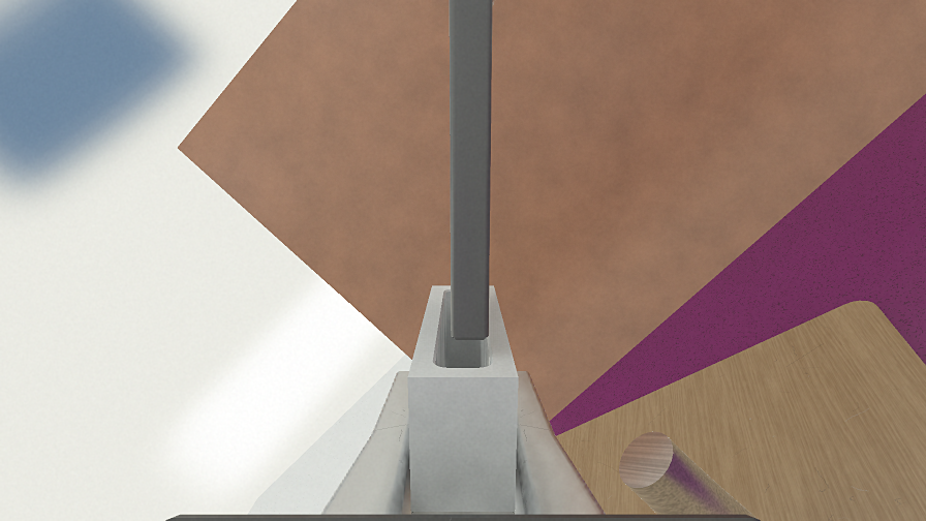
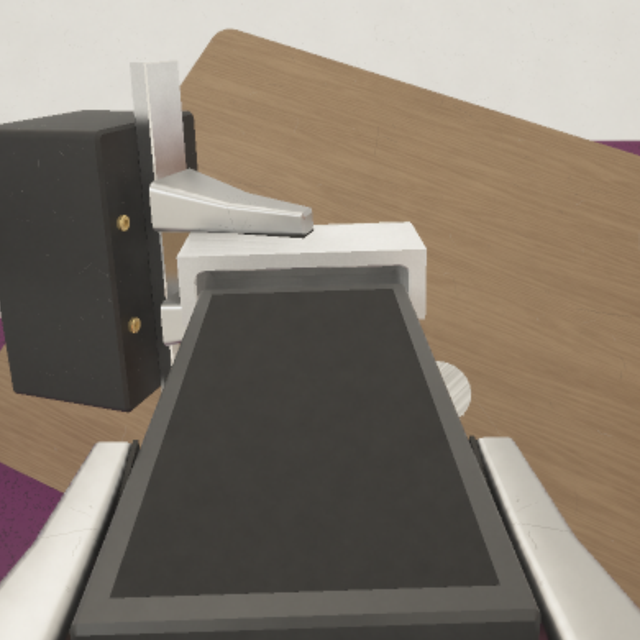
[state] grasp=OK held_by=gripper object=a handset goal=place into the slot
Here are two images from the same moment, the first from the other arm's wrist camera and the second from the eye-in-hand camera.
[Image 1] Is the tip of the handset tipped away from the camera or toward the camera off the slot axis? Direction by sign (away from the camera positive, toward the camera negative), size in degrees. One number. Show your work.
If it were straight, the handset would be seen about 74° from end-on
It's seen about 74° from end-on
Its tail end leans 74 - 74 = 0°
=> 0

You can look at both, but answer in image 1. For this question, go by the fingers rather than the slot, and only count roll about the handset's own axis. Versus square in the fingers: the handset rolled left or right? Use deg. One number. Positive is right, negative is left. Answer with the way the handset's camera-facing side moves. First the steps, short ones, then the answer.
Across its tip, its midline runs from (457, 302) to (479, 302)
Square in the fingers, that would run from (457, 301) to (479, 302)
So it's rolled about 1° right
=> 1

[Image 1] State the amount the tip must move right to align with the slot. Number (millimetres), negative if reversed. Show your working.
Tip at (468, 302), slot at (463, 318)
Gap along the axis ≈ 4.7 mm
Pushed straight in, it lands at (468, 318)
Its miss has a component of 5.2 px right
Scale that way ≈ 3.66 px/mm
Offset = 5.2 / 3.66 = 1.4 mm
=> -1.4
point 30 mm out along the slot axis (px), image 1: (463, 208)
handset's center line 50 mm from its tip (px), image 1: (468, 109)
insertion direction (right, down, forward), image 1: [0.00, 0.98, 0.20]
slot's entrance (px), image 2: (302, 288)
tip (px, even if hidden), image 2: (302, 298)
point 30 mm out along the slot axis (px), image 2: (303, 328)
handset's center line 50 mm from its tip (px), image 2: (303, 378)
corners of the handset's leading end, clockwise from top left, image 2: (203, 292), (401, 285), (401, 305), (205, 311)
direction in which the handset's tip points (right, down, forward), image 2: [-0.01, -0.29, 0.96]
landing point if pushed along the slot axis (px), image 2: (302, 293)

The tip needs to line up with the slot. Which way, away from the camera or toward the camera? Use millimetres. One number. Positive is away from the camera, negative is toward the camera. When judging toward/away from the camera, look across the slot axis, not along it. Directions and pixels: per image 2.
-1.4
